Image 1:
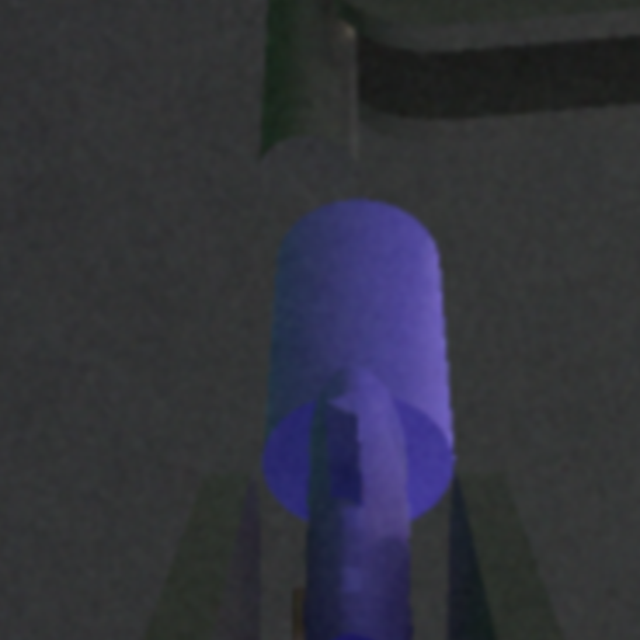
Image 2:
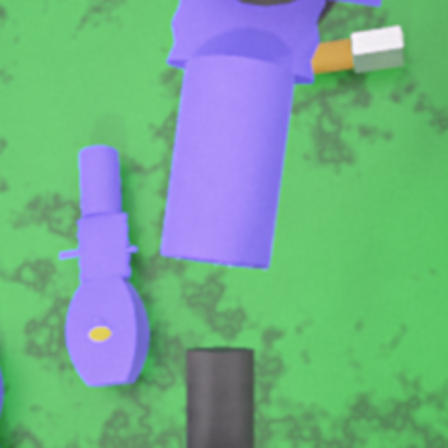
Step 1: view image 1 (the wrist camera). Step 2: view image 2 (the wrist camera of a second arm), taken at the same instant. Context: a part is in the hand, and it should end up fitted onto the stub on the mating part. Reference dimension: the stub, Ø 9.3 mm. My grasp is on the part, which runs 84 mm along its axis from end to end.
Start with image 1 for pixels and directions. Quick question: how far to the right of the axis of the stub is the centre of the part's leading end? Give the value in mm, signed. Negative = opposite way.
+4.4
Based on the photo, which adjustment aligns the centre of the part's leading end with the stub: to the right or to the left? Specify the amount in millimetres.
4.4 mm left
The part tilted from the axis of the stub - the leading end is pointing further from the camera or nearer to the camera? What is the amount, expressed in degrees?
7.8 degrees further
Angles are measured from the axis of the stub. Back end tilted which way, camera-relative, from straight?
Toward the camera.
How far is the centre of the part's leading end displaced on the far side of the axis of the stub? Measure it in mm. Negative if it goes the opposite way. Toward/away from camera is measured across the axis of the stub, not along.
+0.4
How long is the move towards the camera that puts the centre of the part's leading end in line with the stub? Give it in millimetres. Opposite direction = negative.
+0.4
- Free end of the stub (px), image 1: (308, 173)
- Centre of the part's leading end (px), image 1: (357, 265)
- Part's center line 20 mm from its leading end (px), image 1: (357, 421)
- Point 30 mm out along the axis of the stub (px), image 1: (305, 426)
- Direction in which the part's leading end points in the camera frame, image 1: [0.00, -0.56, 0.83]
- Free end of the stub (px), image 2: (220, 349)
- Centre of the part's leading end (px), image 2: (214, 262)
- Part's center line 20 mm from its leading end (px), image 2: (235, 108)
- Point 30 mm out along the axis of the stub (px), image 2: (219, 125)
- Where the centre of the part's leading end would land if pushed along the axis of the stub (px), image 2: (215, 352)
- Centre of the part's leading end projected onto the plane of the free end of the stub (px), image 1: (355, 177)
